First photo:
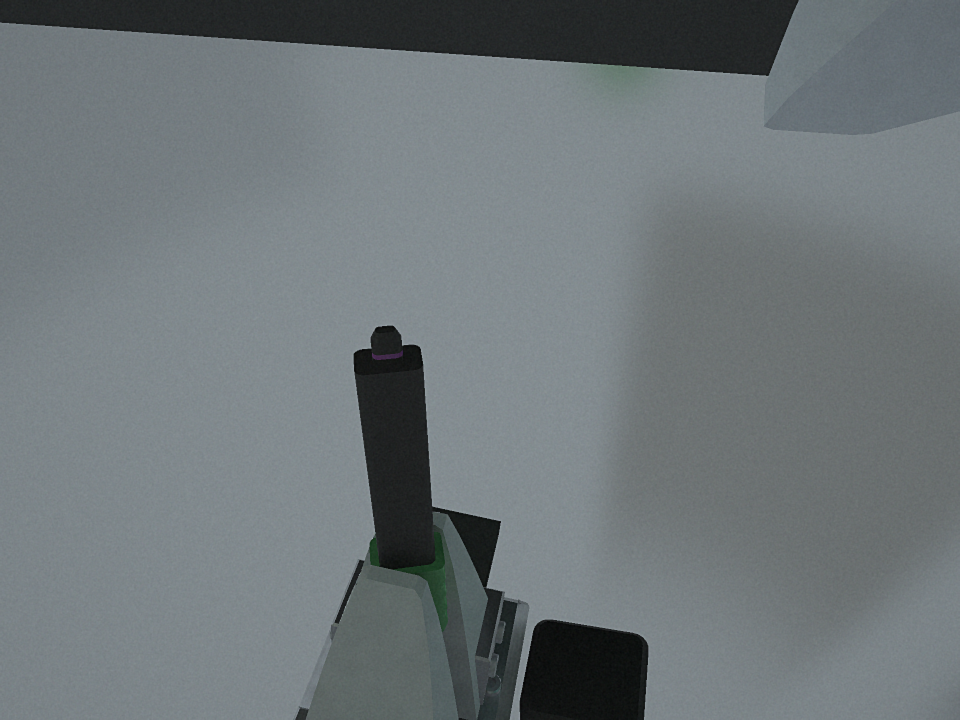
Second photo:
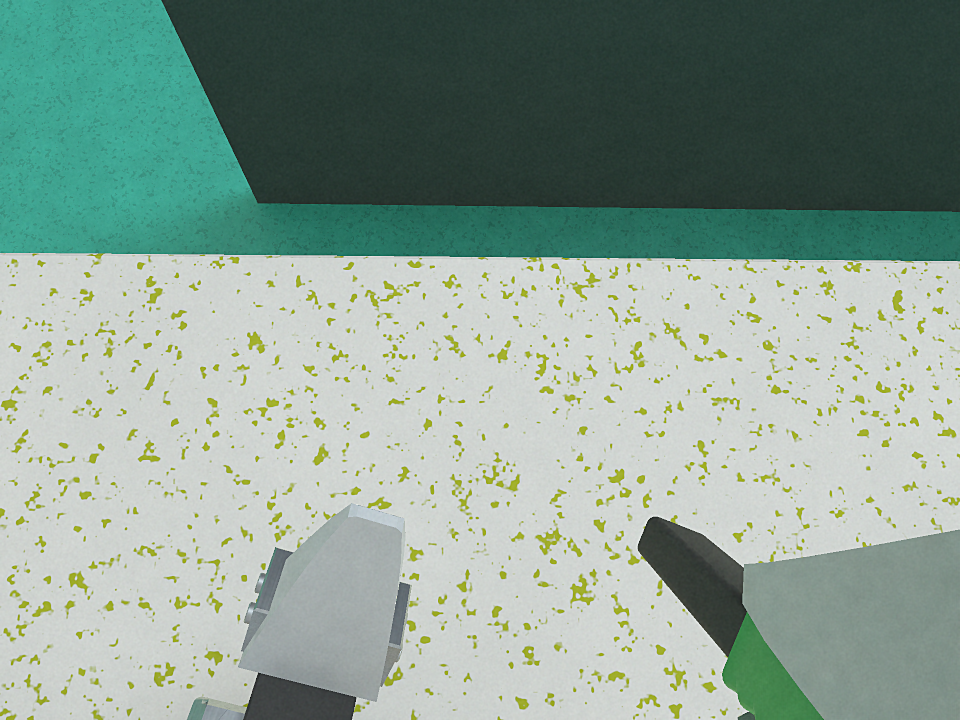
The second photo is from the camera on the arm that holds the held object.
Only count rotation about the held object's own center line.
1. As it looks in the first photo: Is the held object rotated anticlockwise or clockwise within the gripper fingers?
Anticlockwise

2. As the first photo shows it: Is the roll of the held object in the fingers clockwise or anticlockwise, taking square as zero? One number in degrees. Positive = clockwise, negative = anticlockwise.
-20.3

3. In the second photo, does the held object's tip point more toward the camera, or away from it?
Away

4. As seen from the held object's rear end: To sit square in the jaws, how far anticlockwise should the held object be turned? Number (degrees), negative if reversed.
20.3

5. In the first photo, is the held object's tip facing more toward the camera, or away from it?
Toward
